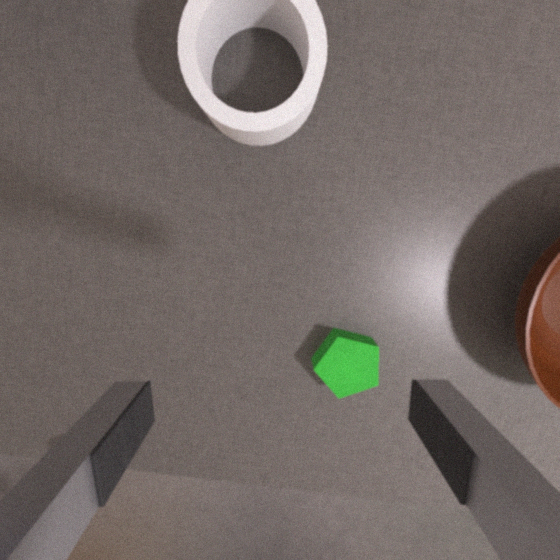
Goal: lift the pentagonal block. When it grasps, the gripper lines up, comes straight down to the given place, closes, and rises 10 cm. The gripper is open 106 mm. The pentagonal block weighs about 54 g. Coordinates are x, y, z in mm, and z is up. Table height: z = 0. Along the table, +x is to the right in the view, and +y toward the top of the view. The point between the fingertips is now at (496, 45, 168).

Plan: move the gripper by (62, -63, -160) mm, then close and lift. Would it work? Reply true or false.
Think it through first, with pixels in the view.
Open fingertips: (290, 357) and (398, 356)
Their height above the table: 8 mm
Way in: clear.
The fingers overlap it by 15 mm from their tips.
Width at the pads: 60 mm
Once gripped, the pads press on it head-on.
Weight: about 54 g
Center of mass: (346, 362), 4 mm horizontally from the middle of where it's gripped
The pads can hold that.
Answer: true
